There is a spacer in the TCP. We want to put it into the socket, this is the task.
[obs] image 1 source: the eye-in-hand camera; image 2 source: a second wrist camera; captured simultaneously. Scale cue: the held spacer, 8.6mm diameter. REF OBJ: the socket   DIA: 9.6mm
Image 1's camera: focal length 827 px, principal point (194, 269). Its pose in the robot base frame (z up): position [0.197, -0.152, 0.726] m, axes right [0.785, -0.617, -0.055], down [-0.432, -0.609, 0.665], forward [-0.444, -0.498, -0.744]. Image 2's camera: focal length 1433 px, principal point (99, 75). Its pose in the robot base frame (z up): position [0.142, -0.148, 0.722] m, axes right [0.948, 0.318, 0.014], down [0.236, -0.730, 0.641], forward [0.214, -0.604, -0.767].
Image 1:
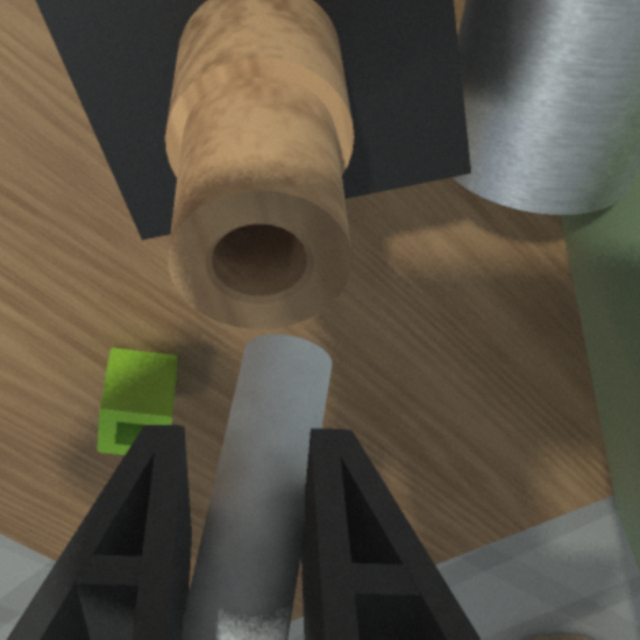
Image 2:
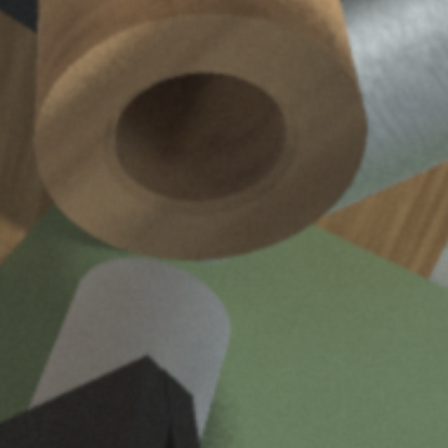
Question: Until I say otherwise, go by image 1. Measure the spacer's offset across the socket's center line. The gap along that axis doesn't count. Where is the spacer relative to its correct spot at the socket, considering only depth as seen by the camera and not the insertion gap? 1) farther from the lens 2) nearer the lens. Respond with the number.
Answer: 1

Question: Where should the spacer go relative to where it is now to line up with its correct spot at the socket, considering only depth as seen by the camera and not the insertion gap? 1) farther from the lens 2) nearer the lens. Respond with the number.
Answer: 2

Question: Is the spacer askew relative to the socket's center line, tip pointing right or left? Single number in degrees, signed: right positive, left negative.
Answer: 11

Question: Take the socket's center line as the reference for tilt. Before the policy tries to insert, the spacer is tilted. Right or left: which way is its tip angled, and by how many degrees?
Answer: Right, 11 degrees

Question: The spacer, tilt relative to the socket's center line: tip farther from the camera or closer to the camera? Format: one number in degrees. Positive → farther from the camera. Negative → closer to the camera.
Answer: -13

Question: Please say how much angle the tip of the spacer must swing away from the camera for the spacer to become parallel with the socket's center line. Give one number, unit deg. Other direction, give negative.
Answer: 13
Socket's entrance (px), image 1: (259, 265)
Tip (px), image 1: (287, 357)
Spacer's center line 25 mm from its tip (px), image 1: (235, 624)
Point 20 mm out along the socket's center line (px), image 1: (260, 426)
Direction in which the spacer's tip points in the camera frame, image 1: [0.23, -0.80, 0.55]
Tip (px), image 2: (152, 316)
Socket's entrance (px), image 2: (200, 146)
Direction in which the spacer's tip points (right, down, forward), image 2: [0.28, -0.60, 0.75]
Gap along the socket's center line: 7.4 mm
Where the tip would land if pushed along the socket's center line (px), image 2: (146, 217)
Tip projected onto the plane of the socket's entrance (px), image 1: (285, 305)
